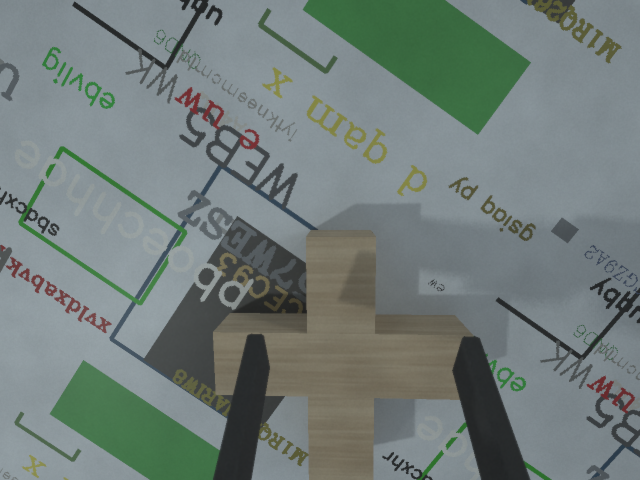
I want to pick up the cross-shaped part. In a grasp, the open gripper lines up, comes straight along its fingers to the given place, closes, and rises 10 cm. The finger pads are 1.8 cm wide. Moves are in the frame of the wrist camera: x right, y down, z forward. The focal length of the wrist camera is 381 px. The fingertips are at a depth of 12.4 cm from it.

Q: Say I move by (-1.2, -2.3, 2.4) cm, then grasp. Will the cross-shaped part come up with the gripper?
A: No.

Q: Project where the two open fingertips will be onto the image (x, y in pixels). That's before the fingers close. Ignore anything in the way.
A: (246, 274) and (403, 274)

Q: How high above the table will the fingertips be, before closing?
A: 3.6 cm

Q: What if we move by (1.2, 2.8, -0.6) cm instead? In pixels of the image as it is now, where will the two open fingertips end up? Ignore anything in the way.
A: (302, 443) and (500, 448)

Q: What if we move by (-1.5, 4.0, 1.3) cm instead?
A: (232, 447) and (401, 452)

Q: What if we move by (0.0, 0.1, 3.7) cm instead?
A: (279, 327) and (424, 328)

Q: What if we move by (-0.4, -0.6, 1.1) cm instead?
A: (262, 323) and (434, 325)

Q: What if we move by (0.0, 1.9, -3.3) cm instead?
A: (249, 466) and (505, 474)

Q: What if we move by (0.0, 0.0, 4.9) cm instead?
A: (282, 318) and (417, 319)

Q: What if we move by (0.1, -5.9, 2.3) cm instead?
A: (279, 181) and (437, 179)
